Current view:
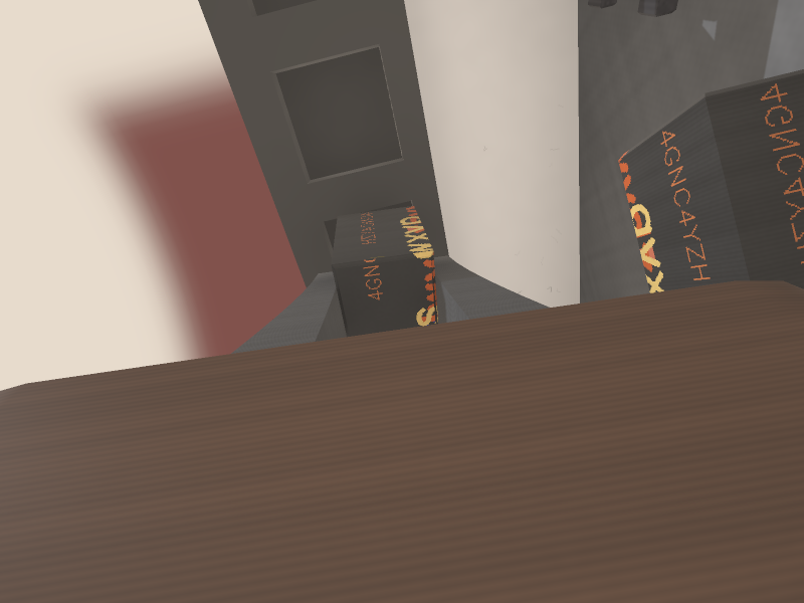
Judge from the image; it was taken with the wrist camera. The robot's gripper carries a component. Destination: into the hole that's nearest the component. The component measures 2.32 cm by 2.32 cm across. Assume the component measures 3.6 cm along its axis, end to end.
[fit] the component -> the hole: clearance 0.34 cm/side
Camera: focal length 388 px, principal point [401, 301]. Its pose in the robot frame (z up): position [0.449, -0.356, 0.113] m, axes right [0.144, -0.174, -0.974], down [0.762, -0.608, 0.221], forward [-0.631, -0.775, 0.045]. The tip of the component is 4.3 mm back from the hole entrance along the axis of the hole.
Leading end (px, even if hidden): [380, 245]
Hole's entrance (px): [377, 255]
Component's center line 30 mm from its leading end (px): [387, 291]
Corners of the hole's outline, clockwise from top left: [319, 222], [411, 200], [429, 284], [346, 303]
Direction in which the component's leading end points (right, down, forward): [-0.10, -0.50, 0.86]
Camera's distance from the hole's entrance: 13.0 cm
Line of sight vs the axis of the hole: 20 deg
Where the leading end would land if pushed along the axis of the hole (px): [380, 241]
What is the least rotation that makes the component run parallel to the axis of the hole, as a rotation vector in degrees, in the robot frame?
[1, -1, 4]
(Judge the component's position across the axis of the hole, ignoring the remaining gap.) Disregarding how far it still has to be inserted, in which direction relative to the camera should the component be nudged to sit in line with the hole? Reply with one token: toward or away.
away
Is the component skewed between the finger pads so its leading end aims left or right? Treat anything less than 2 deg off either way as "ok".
ok
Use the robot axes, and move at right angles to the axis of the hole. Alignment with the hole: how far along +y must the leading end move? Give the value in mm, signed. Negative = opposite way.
-4
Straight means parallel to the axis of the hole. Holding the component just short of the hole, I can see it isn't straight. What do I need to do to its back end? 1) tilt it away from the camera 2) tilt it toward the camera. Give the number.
2
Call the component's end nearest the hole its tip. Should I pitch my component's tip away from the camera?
Yes.
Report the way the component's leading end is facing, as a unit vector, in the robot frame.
[-0.94, -0.34, 0.03]
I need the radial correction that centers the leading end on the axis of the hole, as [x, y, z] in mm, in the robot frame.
[1.7, -4.0, 2.2]
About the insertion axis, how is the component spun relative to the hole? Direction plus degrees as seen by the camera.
CW 6°
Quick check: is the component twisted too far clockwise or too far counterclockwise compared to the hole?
clockwise
